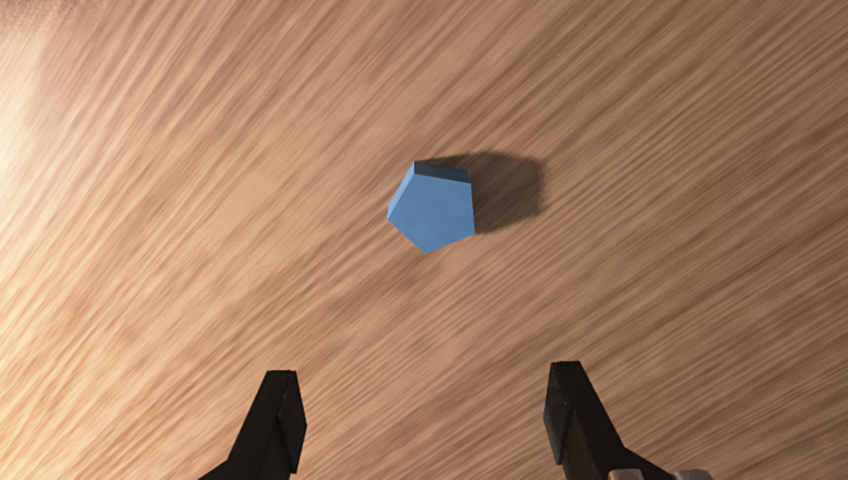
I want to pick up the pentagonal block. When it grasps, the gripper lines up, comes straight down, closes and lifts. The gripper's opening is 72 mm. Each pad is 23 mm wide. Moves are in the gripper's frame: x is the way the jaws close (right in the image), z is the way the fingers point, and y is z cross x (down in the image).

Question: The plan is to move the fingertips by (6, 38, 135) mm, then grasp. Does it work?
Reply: No
